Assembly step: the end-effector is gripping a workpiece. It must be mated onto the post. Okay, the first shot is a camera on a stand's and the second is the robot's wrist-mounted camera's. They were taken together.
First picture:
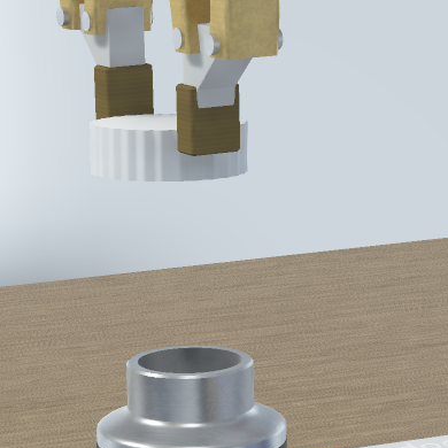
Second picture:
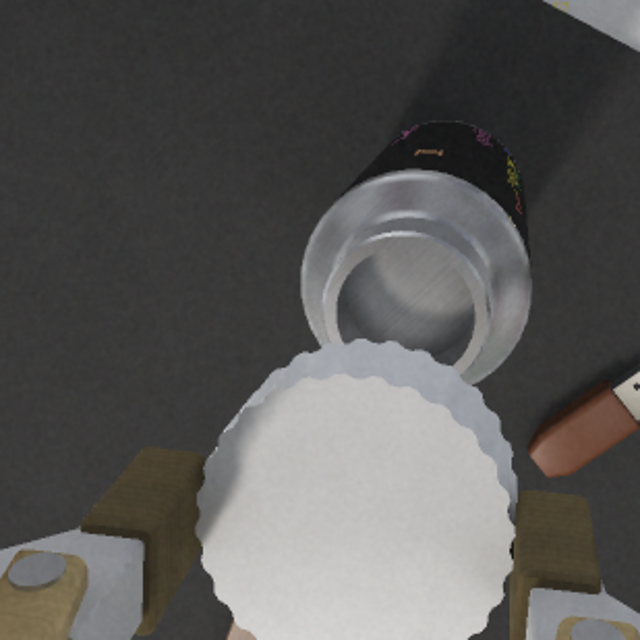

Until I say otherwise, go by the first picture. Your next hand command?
Tilt the workpiece's back end 2° to the near side, pivoting on its leading end. Move the workpiece 3.5 mm right and 3.4 mm to the far side. Then push it straight on.

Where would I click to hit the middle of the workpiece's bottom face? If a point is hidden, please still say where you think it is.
(169, 171)

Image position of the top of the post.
(189, 360)

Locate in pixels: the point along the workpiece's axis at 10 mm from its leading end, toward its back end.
(168, 127)

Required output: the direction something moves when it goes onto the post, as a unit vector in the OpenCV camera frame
[0.03, 0.96, 0.28]

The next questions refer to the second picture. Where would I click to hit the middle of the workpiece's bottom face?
(370, 480)

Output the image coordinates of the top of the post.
(405, 315)

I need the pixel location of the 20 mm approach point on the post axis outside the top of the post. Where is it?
(389, 361)

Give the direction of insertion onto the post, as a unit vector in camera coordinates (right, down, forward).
[0.08, -0.14, 0.99]

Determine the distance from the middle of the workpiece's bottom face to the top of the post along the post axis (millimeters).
45.2 mm

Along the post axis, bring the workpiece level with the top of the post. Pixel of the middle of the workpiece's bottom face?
(411, 342)

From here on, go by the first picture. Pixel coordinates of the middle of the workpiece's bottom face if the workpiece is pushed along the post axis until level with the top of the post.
(174, 364)
